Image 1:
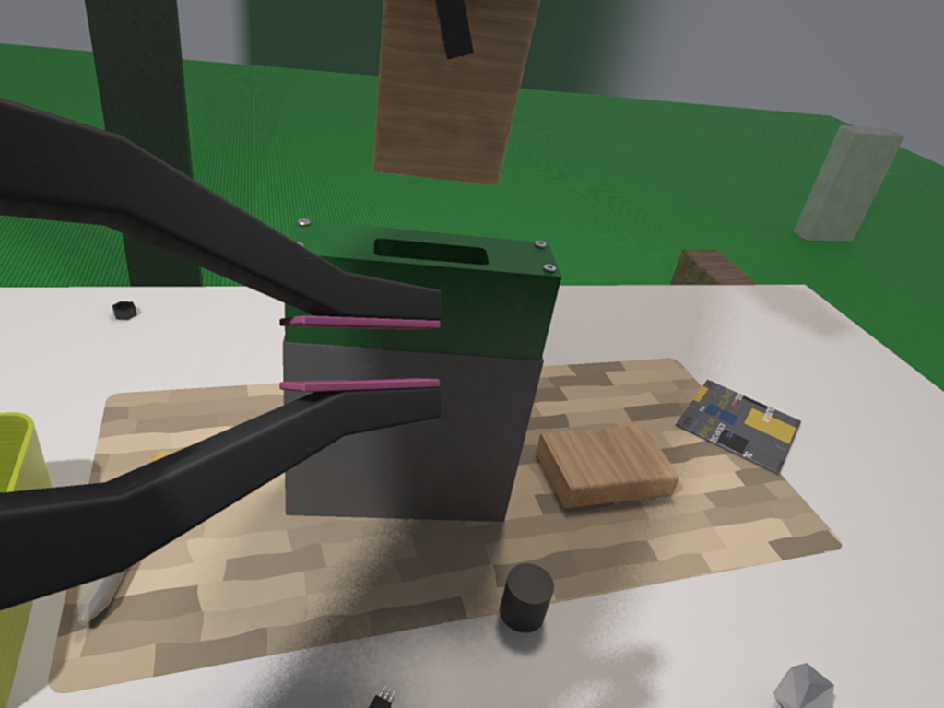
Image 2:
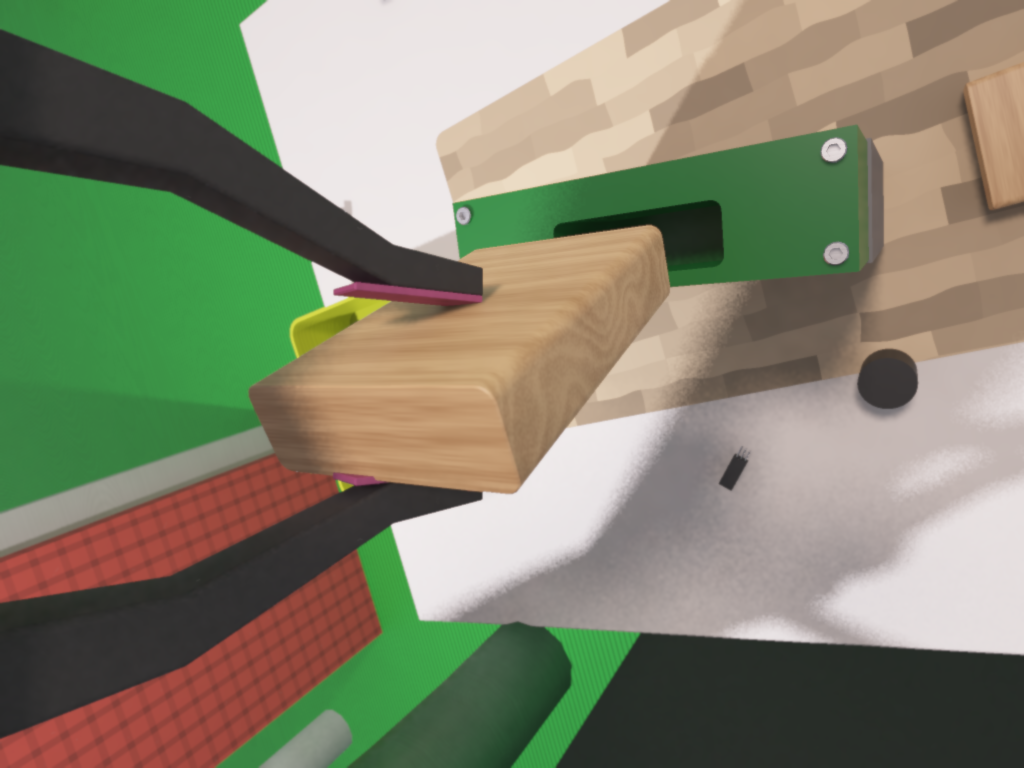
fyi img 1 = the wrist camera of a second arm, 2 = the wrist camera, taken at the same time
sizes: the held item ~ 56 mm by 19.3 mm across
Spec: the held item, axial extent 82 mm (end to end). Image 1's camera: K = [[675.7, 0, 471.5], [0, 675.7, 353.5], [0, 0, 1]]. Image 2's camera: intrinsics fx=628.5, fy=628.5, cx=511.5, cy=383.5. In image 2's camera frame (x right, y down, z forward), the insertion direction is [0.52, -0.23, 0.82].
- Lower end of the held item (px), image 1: (436, 166)
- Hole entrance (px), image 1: (431, 251)
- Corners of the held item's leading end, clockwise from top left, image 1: (374, 147), (495, 161), (498, 186), (372, 172)
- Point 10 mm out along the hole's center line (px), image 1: (433, 233)
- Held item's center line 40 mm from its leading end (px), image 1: (448, 82)
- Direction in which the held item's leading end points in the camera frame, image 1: [-0.16, 0.64, 0.75]
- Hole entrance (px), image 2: (632, 243)
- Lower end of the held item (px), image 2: (564, 273)
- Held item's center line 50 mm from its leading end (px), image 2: (466, 354)
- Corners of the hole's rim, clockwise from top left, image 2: (552, 224), (721, 198), (724, 266), (558, 282)
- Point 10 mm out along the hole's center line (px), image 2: (621, 245)
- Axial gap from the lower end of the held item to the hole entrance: 44.9 mm
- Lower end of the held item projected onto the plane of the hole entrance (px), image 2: (626, 261)
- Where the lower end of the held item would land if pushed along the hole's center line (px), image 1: (426, 256)
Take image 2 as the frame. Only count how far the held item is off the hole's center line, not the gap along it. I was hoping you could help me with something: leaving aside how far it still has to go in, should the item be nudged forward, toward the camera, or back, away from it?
forward
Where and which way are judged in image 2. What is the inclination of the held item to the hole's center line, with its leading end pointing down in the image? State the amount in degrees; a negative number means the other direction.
-15
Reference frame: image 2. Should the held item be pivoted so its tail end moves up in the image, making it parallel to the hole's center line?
Yes
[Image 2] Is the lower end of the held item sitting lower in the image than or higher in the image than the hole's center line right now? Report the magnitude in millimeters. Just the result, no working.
Lower, 5.4 mm
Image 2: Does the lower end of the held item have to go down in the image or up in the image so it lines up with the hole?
Up
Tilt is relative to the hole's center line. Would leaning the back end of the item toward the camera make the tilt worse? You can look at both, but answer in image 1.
Yes
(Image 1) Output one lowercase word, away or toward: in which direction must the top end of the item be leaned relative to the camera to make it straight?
away
